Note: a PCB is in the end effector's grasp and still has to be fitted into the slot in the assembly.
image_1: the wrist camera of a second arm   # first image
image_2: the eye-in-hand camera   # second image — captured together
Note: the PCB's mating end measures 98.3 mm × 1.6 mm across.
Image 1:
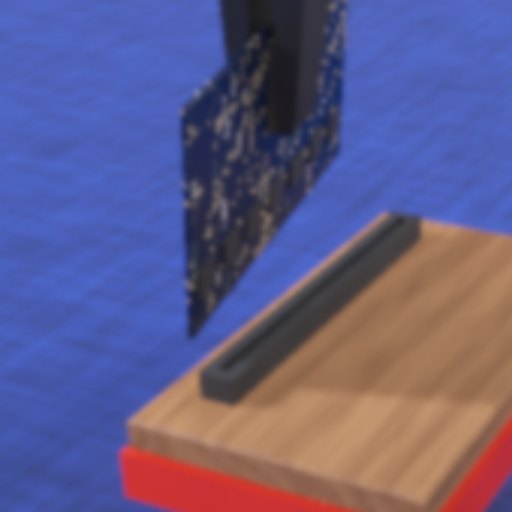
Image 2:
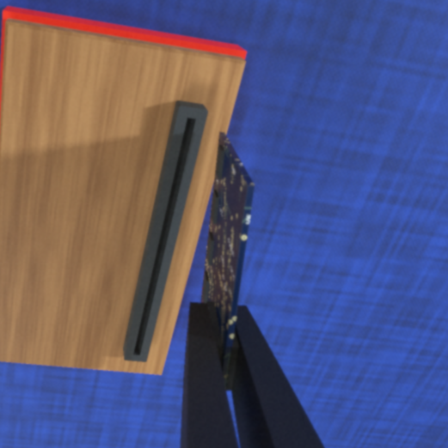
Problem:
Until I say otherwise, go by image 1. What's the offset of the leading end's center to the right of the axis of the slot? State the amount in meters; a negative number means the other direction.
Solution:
-0.0129
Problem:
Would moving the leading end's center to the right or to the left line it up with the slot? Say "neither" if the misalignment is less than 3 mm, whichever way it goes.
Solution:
Right
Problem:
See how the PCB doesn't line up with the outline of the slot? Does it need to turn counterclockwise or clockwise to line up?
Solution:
clockwise
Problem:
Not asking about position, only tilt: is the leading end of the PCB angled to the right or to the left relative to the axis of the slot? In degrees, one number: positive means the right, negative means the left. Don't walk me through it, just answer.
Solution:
-4
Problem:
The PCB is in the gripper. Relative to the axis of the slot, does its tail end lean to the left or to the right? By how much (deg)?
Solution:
4° right
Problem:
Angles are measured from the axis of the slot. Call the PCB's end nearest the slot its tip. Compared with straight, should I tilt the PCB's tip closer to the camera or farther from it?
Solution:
Closer to the camera.
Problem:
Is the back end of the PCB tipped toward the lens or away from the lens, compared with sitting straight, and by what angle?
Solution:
Toward the lens, 9°
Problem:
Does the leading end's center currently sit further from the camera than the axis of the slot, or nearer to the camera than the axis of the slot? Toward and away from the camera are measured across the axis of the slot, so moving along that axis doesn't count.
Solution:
Further
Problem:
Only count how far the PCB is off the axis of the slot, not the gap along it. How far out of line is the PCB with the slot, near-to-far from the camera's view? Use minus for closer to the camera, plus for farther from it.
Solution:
+7.8 mm
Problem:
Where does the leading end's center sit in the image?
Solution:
(271, 237)
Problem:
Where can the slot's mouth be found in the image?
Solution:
(322, 285)
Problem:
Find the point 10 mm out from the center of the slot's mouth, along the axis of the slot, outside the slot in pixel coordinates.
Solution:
(321, 250)
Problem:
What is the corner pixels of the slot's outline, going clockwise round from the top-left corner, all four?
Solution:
(219, 366), (396, 218), (405, 220), (230, 369)
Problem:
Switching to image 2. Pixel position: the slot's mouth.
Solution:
(160, 251)
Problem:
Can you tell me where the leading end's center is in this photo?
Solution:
(206, 271)
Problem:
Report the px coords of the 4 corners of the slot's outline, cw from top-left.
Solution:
(186, 121), (195, 123), (140, 352), (133, 352)
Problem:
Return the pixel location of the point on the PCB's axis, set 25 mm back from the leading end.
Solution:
(212, 306)
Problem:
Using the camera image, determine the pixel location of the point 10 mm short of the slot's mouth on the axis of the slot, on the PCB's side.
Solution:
(164, 265)
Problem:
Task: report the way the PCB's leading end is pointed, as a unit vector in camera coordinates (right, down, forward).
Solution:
[0.07, -0.40, 0.91]
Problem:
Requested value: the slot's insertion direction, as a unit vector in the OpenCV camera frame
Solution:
[-0.06, -0.51, 0.86]
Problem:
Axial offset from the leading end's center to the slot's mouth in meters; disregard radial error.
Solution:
0.0110 m
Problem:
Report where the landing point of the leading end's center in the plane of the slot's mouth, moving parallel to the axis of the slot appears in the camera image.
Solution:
(200, 256)
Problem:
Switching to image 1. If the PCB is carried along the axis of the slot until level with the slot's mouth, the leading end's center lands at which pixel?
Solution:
(273, 274)
